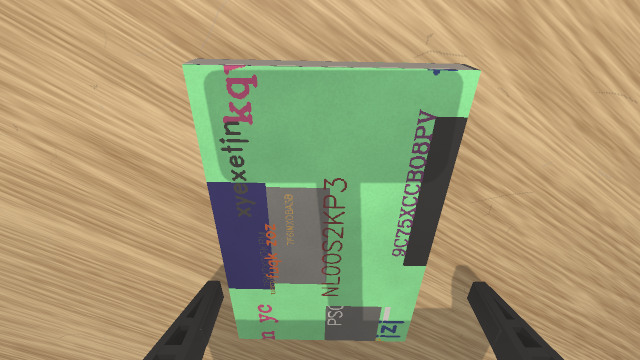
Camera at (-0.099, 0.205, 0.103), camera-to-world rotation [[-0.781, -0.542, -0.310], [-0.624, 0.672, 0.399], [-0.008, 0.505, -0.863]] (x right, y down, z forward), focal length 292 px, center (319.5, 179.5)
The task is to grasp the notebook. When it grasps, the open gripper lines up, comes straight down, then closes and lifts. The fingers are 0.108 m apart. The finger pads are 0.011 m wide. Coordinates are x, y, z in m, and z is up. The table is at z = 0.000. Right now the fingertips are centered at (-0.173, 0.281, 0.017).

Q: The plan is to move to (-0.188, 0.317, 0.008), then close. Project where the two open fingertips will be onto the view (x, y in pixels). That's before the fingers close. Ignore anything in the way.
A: (220, 321) and (424, 322)

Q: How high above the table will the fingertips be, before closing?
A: 0.008 m

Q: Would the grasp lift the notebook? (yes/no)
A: yes
